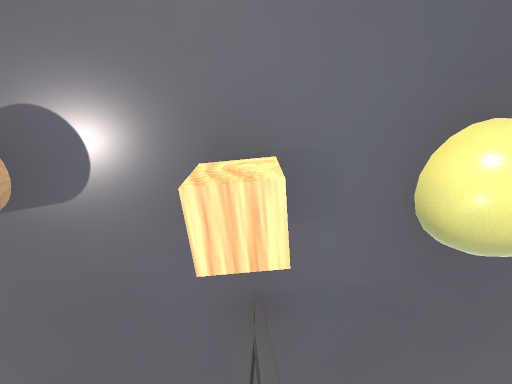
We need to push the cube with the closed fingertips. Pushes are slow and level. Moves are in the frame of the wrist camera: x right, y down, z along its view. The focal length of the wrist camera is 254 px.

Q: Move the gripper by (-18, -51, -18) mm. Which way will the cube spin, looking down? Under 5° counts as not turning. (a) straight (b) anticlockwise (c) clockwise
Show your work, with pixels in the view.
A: The push goes from (254, 312) to (217, 224).
In the view, it goes mostly up.
The center of mass is at (240, 210). Projected to the push's height, it's at (241, 199).
The push's line passes left of the center of mass.
Pushing up, left of the center of mass, turns it clockwise.
Answer: c

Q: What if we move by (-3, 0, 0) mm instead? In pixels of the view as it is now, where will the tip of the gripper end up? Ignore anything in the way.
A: (248, 312)

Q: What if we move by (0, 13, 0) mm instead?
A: (254, 336)
